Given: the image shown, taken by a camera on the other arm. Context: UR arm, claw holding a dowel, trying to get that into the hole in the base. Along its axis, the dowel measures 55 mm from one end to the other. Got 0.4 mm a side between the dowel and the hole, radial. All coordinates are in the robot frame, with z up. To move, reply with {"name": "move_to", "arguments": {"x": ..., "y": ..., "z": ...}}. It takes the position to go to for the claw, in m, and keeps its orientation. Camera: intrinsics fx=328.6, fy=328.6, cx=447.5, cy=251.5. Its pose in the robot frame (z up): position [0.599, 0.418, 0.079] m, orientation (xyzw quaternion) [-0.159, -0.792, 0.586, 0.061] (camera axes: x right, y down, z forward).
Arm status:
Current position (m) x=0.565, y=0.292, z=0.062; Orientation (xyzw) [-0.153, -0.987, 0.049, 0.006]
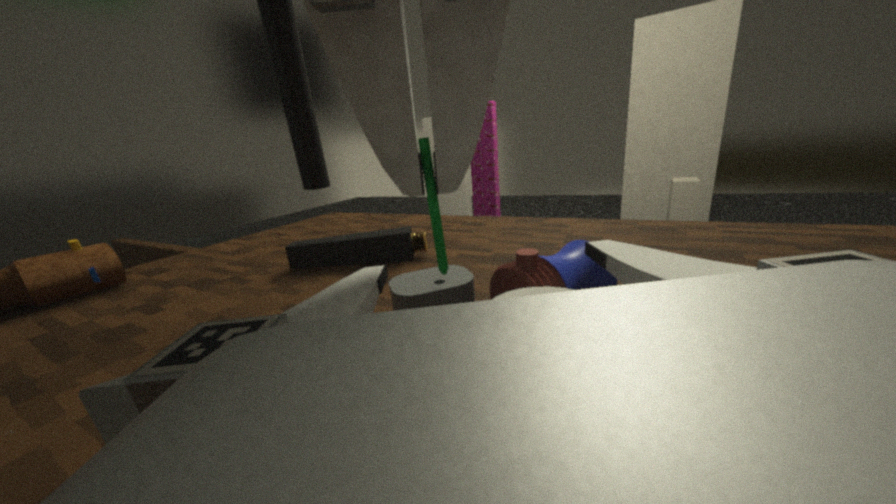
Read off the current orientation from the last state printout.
[-0.153, -0.987, 0.049, 0.006]
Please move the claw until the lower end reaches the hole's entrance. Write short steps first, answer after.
Now at x=0.565, y=0.292, z=0.062
Move by x=0.001, y=-0.004, z=-0.005
x: 0.565 + 0.001 = 0.566
y: 0.292 - 0.004 = 0.288
z: 0.062 - 0.005 = 0.057
Answer: {"name": "move_to", "arguments": {"x": 0.566, "y": 0.288, "z": 0.057}}
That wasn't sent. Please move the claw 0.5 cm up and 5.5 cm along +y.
{"name": "move_to", "arguments": {"x": 0.565, "y": 0.347, "z": 0.067}}
